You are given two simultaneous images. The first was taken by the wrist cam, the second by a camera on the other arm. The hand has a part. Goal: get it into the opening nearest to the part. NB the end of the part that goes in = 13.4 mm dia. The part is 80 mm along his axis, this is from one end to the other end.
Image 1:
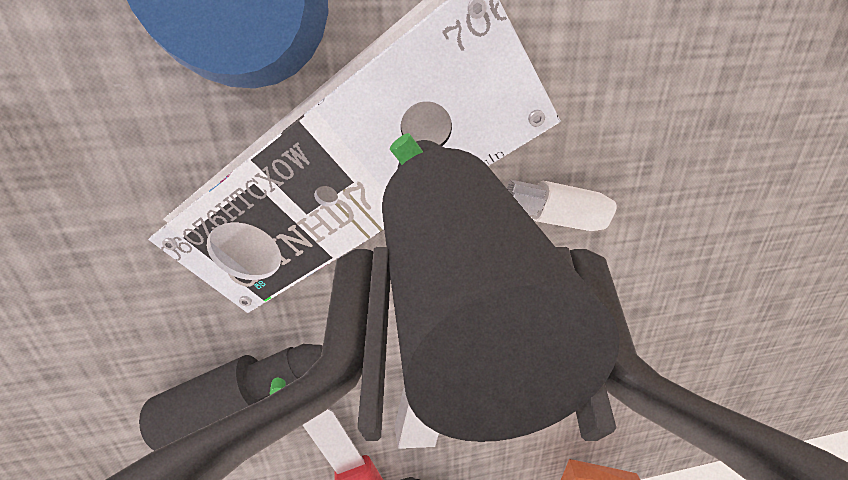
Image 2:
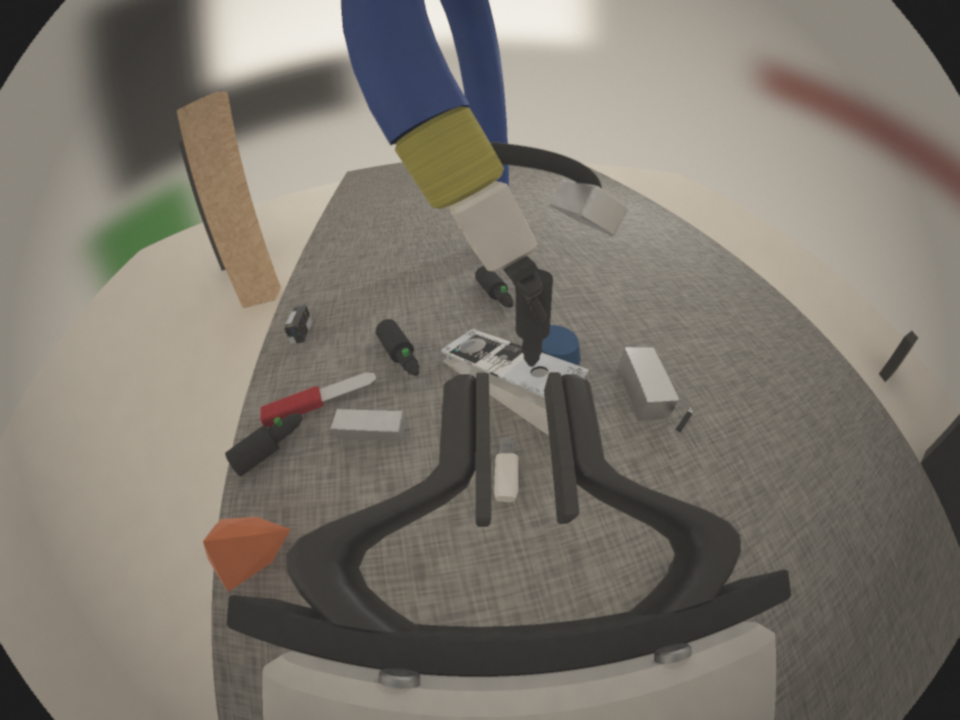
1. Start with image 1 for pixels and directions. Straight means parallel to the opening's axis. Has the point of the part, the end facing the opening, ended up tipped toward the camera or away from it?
Away from it

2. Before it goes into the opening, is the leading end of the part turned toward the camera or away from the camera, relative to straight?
away

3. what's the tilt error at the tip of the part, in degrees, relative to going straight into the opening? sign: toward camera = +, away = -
-5°

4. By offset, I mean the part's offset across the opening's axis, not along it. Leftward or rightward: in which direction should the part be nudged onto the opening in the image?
Rightward

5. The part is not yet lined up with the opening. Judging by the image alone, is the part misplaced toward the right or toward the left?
Toward the left

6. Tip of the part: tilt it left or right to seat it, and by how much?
Right by 8°

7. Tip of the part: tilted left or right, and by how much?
Left by 8°

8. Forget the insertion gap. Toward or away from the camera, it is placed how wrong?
Too far away from the camera

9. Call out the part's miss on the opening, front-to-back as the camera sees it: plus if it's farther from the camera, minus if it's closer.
+5 mm

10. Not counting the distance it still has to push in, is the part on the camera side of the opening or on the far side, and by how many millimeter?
On the far side, 5 mm.
